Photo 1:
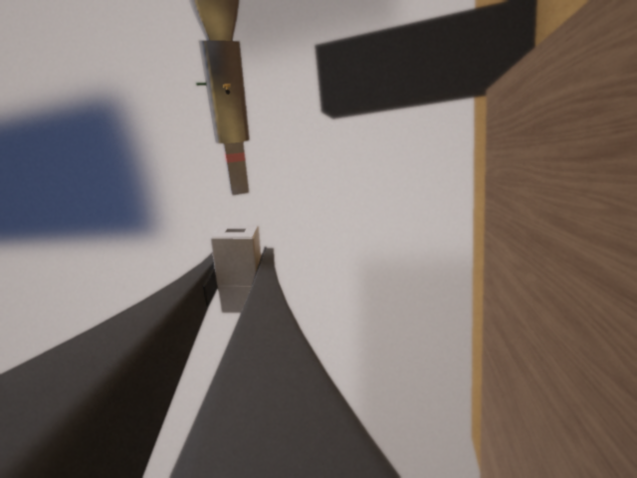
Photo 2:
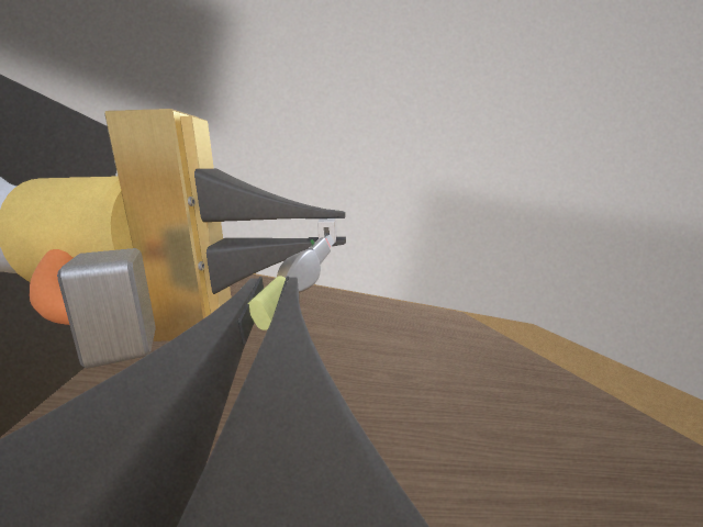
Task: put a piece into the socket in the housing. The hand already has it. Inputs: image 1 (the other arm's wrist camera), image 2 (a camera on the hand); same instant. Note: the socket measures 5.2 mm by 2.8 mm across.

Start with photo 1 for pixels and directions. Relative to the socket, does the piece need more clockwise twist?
Yes.
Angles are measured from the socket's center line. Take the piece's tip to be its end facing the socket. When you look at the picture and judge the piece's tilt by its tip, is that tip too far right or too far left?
The tip is too far right.
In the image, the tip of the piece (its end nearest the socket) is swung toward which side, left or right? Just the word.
right
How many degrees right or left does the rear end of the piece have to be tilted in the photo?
2° right.
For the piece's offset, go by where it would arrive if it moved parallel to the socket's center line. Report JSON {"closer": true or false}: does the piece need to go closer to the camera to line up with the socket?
{"closer": true}
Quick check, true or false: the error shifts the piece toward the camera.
False
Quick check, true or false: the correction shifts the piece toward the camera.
True
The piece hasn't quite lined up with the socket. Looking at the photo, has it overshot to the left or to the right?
It has overshot to the right.
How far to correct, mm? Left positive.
2.2 mm
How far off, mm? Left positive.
-2.2 mm
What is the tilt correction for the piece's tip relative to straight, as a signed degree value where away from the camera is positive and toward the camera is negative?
-9°
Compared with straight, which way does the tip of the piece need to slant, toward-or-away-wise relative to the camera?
Toward the camera
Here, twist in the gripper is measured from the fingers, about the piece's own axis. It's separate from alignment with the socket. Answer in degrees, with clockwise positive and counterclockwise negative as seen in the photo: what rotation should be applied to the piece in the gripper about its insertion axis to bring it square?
+24°
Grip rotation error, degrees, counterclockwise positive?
+24°
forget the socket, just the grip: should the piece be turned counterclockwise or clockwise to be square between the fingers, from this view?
clockwise
